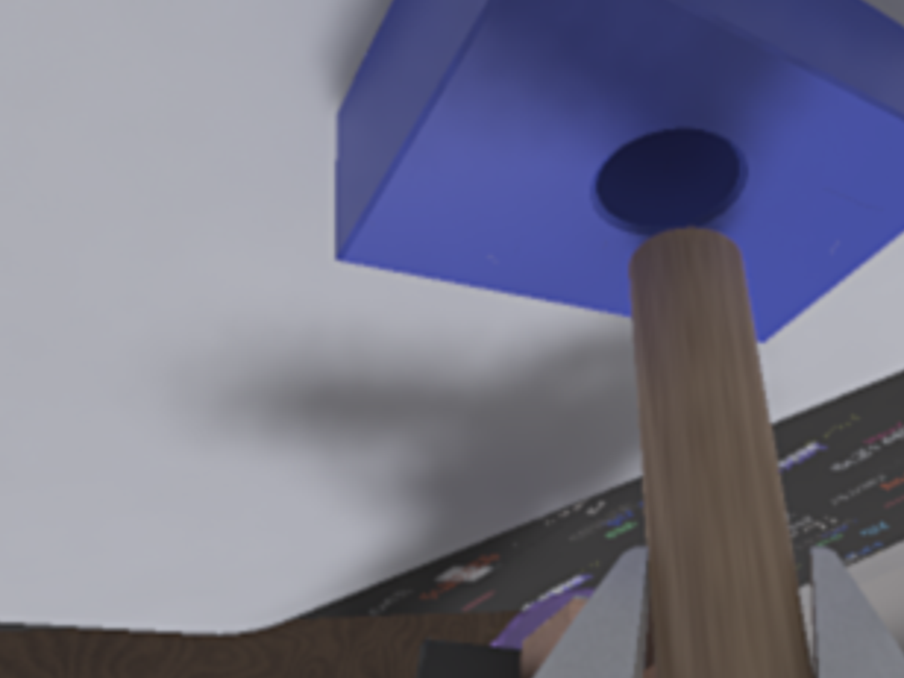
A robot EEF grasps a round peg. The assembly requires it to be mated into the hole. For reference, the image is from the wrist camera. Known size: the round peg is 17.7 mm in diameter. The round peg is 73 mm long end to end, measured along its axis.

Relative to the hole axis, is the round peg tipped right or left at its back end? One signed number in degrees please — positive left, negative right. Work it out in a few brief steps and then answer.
Tip at (686, 265)
50 mm back along its center line: (724, 591)
If it were straight, that would be at (768, 590)
The difference has a component of 41.5 px left
At about 8.21 px/mm, that's 41.5 / 8.21 = 5.1 mm
Its back end leans asin(5.1 / 50) = 6° that way, so its tip points right
=> 6
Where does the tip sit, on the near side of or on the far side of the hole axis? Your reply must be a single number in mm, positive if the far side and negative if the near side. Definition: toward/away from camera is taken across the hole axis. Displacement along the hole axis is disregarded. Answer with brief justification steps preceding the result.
Tip at (686, 265), hole at (670, 185)
Gap along the axis ≈ 7.5 mm
Pushed straight in, it lands at (676, 228)
Its miss has a component of 42.2 px to the far side
Scale that way ≈ 4.05 px/mm
Offset = 42.2 / 4.05 = 10.4 mm
=> 10.4
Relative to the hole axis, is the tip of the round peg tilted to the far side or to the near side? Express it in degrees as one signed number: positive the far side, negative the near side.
5
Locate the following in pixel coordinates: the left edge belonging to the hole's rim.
(599, 203)
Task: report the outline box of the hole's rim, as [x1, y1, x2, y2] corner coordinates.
[597, 133, 741, 231]
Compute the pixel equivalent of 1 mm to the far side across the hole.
4.4
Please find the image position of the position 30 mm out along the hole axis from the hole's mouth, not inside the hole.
(715, 361)
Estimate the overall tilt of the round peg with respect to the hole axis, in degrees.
7°
